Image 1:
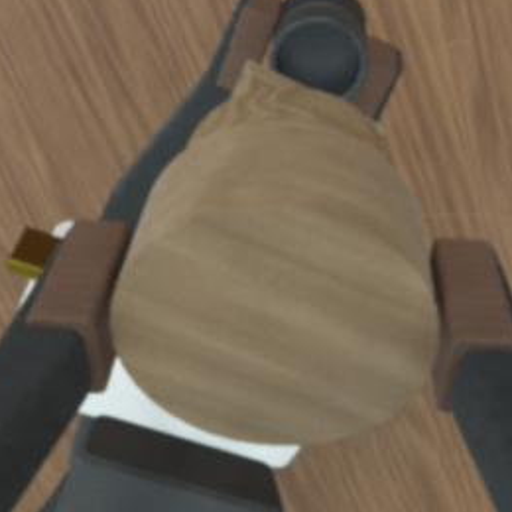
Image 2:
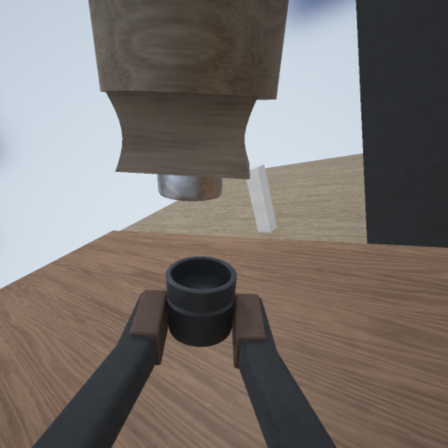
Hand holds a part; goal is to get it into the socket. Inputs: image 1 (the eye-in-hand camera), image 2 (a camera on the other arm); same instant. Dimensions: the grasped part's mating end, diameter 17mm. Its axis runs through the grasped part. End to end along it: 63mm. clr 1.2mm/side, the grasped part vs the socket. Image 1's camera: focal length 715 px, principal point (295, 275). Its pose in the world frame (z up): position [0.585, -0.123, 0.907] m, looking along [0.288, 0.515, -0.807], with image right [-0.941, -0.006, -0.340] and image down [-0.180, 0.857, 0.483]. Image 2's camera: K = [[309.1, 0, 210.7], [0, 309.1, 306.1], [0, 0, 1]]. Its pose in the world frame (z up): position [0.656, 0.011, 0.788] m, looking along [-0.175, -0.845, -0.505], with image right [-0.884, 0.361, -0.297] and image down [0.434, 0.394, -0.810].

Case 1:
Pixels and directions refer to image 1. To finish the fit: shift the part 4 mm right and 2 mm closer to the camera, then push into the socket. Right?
No. Swing the part's tail end 4° farther from the camera, pivoting on its leading end. Then make that move, and push it straight in.

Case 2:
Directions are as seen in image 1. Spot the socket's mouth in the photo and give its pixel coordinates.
(317, 67)

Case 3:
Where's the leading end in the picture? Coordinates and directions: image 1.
(292, 130)

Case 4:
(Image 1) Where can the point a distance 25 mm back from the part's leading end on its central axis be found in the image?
(287, 195)

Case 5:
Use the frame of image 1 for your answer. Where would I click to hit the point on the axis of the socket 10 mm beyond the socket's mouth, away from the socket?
(315, 87)

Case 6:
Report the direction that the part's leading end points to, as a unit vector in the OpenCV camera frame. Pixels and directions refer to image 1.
[0.04, -0.63, 0.78]

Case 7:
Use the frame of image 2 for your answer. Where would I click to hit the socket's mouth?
(201, 272)

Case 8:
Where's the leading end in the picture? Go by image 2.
(190, 193)

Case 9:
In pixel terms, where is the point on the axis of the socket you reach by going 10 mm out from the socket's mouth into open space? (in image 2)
(201, 243)

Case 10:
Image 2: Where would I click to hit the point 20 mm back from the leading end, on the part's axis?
(190, 103)

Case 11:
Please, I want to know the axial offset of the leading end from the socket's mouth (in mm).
26

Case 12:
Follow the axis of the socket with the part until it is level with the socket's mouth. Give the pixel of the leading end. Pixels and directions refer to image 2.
(190, 276)

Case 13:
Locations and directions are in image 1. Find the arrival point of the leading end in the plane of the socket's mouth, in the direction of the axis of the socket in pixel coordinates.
(299, 72)

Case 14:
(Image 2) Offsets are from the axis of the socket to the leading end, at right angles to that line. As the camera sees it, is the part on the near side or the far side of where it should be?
the near side

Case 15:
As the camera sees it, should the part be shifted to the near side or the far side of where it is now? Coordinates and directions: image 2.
the far side

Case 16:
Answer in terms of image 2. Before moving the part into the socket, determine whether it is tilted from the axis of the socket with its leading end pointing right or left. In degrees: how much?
0°

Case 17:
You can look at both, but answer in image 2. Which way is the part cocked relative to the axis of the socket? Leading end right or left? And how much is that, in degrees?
0°

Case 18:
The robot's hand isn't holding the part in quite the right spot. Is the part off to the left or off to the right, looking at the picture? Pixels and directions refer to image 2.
It's off to the left.

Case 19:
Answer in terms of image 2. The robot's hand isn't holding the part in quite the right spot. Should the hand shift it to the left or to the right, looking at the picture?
It should shift it to the right.
